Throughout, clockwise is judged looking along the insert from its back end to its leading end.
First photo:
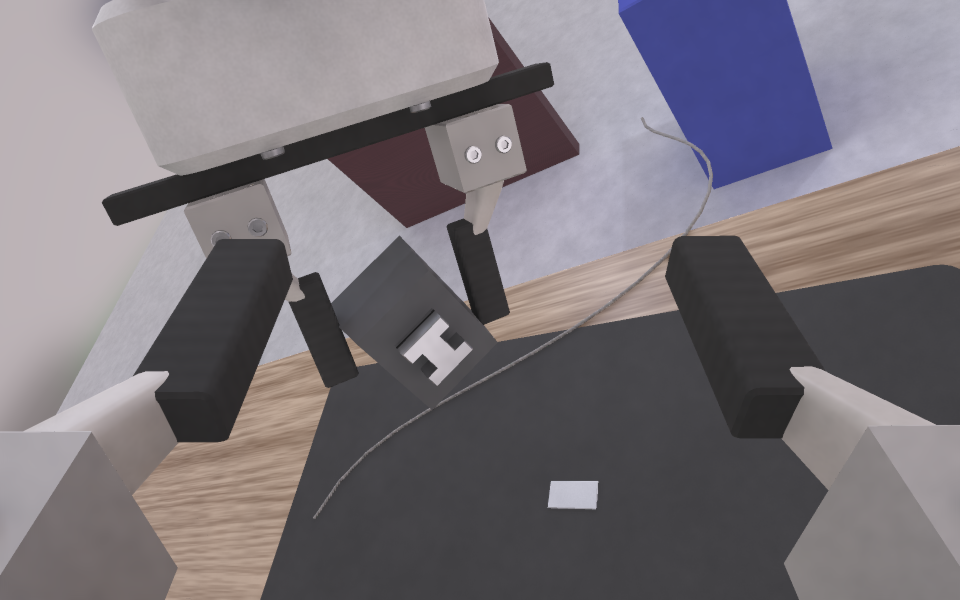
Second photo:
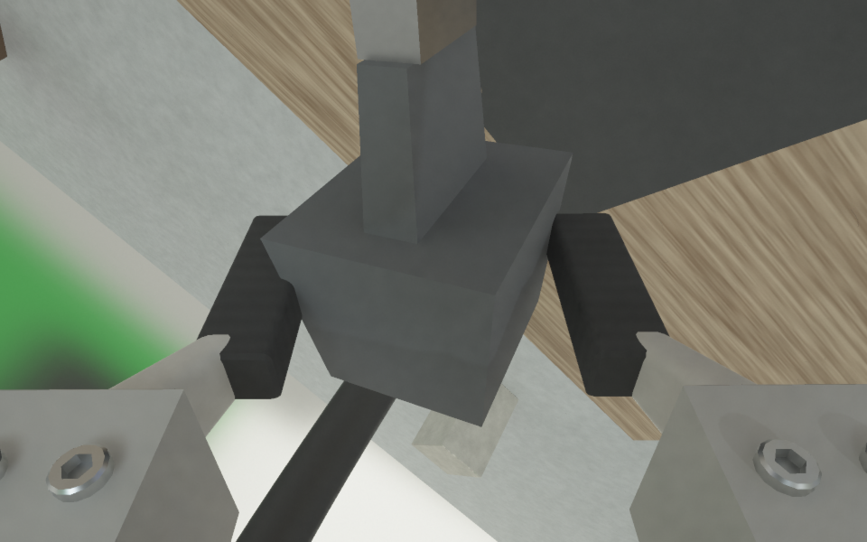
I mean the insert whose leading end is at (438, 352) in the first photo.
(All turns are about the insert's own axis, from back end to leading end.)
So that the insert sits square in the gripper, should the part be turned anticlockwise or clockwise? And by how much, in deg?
25 degrees anticlockwise

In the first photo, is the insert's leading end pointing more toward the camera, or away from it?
Toward

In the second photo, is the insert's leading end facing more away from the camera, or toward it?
Away

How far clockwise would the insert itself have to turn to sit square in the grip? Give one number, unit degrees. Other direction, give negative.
-25
